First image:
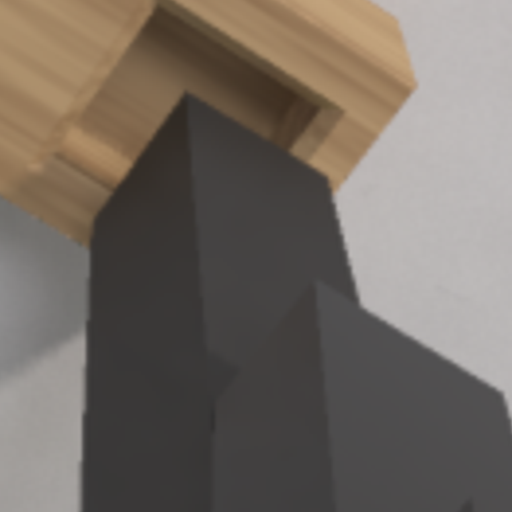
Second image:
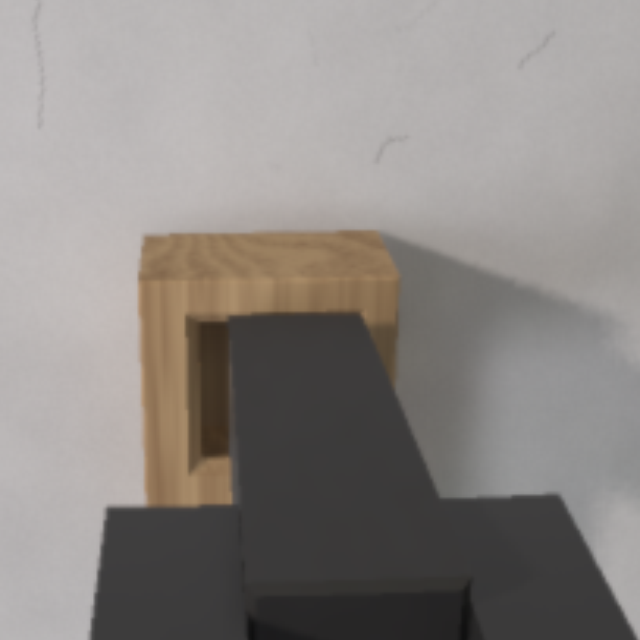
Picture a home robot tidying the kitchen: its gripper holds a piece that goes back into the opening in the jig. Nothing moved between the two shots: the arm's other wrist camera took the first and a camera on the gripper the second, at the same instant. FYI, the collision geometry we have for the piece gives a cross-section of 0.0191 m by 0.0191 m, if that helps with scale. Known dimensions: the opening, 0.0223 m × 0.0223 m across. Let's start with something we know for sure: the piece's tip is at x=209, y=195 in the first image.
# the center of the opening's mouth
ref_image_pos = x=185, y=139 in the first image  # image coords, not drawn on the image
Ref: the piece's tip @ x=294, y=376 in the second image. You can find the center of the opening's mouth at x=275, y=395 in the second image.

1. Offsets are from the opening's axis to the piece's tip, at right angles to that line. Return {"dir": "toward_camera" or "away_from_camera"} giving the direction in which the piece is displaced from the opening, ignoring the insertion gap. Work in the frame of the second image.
{"dir": "toward_camera"}
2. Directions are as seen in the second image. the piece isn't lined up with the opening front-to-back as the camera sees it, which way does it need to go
back, away from the camera
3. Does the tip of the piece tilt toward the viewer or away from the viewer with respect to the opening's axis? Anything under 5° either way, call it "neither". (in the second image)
neither
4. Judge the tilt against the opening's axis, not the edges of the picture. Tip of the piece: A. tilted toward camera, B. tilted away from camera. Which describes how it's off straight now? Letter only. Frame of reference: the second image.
B
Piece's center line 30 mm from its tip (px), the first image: x=223, y=336
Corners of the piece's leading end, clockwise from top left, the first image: x=187, y=97, x=316, y=174, x=229, y=288, x=102, y=216
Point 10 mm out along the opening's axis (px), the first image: x=182, y=175
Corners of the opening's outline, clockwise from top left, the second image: x=199, y=326, x=351, y=323, x=347, y=460, x=201, y=464
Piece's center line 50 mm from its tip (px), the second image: x=324, y=524
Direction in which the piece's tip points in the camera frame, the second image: [0.02, -0.22, 0.97]
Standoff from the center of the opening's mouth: 4.7 mm
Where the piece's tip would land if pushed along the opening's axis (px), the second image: x=291, y=364
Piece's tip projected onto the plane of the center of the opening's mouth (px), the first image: x=209, y=178
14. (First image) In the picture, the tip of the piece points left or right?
left
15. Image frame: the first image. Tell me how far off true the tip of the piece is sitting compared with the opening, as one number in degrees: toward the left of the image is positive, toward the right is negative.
4°
